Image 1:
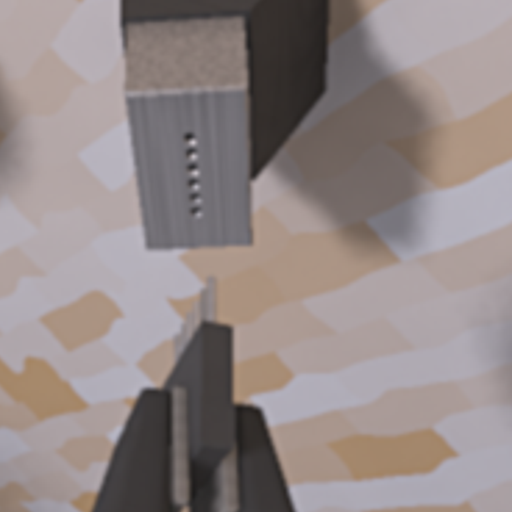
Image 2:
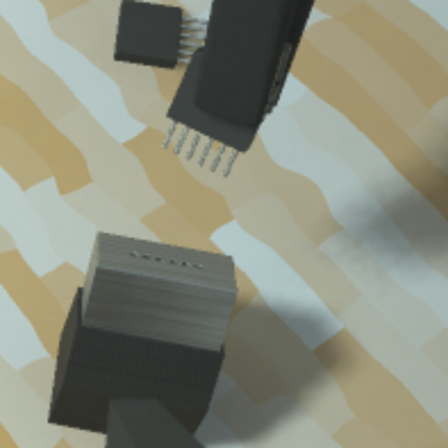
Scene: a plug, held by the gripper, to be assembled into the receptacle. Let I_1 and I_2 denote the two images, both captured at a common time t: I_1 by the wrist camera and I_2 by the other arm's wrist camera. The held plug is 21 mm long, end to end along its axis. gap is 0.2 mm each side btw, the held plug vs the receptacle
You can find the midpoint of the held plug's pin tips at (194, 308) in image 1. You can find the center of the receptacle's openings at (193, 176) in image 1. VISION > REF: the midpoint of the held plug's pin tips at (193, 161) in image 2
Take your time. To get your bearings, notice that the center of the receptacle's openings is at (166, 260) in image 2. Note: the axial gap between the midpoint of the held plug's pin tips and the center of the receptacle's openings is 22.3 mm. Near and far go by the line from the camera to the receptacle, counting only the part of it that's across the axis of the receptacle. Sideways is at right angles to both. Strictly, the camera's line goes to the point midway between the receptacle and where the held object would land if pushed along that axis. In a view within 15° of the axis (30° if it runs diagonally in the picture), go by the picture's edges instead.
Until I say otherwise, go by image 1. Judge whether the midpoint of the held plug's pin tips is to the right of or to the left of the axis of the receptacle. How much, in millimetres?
0.1 mm left
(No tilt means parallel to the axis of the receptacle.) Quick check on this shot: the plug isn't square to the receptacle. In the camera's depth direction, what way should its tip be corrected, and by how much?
Away from the camera, 8°
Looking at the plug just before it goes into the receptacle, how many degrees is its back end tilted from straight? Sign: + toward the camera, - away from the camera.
-8°
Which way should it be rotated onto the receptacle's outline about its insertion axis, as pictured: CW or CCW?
CCW
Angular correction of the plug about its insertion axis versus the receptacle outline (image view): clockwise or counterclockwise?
counterclockwise
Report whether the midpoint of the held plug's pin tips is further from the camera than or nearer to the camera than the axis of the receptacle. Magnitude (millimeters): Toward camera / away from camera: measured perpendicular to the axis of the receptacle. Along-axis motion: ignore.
0.1 mm further
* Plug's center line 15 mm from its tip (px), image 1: (193, 425)
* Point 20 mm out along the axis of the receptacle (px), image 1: (195, 292)
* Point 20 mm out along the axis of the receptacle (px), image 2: (190, 171)
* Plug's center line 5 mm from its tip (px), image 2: (203, 139)
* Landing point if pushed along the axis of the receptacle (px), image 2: (166, 260)
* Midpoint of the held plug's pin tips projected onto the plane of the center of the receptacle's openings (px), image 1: (192, 176)
